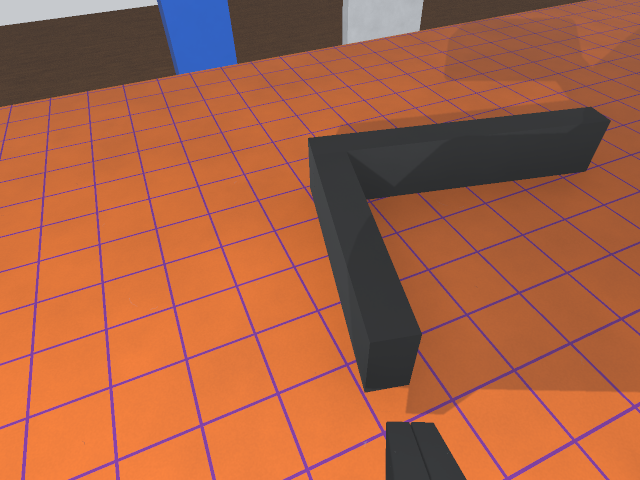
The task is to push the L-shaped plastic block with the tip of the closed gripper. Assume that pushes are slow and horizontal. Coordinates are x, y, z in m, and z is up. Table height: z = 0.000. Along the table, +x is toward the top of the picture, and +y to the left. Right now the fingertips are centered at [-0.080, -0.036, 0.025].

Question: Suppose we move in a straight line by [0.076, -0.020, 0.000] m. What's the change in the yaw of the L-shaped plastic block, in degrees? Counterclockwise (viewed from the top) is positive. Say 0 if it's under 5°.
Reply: 0

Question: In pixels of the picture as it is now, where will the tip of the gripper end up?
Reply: [429, 257]
